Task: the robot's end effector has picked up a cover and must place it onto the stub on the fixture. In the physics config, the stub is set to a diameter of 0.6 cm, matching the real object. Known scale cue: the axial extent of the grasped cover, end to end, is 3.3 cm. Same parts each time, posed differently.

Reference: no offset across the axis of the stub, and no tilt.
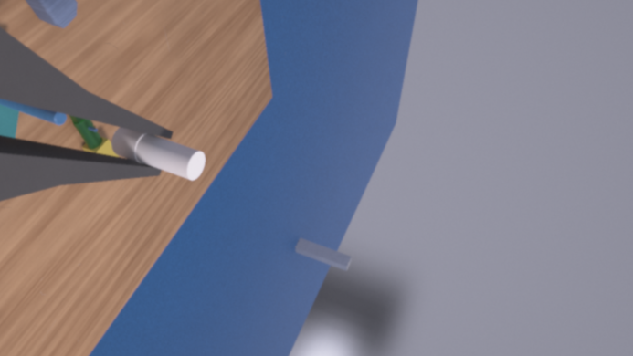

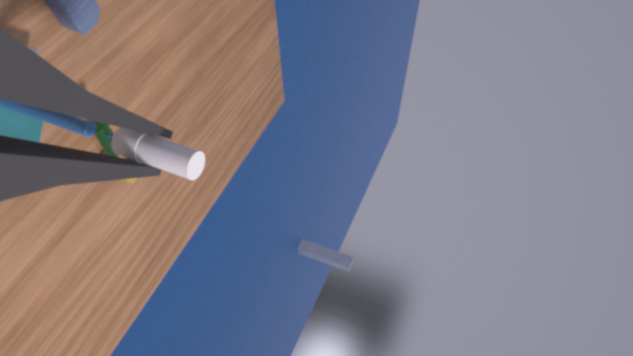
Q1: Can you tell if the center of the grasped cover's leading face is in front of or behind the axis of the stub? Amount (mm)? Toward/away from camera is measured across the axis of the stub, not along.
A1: Behind, 3.5 mm

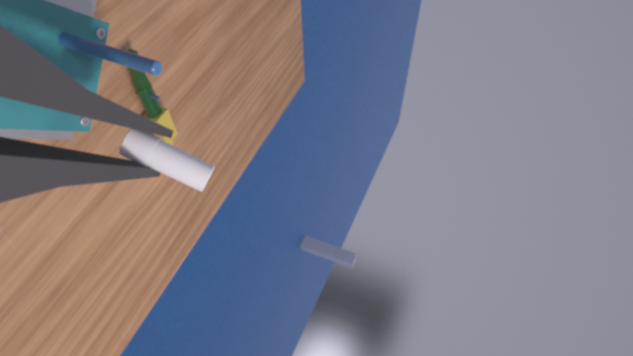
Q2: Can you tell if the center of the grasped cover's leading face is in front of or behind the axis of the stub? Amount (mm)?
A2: In front, 9.7 mm

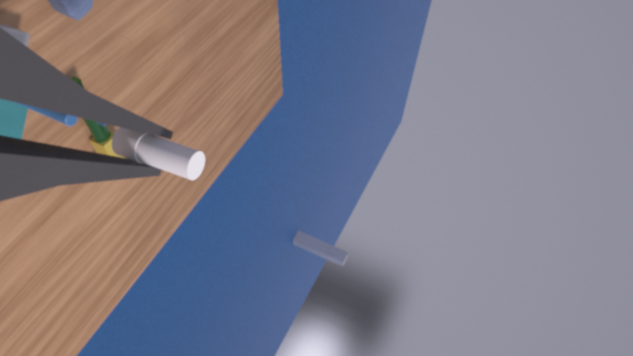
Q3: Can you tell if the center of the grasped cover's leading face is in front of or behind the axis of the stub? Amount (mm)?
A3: Behind, 3.8 mm
